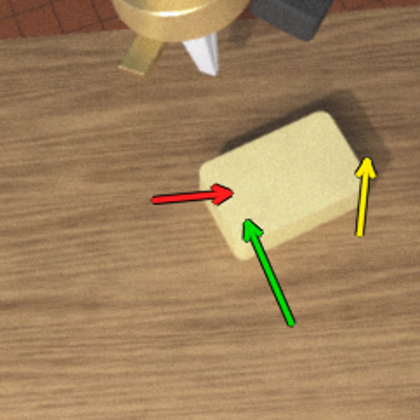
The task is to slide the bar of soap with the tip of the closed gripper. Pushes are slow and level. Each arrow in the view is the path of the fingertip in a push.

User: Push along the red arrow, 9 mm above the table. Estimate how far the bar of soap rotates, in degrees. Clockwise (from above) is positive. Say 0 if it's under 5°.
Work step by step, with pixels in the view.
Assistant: The push goes from (154, 200) to (229, 193).
In the view, it goes mostly right.
The center of mass is at (282, 185).
The push's line passes through the center of mass.
Pushing right, through the center of mass, slides it with almost no turn.
Answer: 0
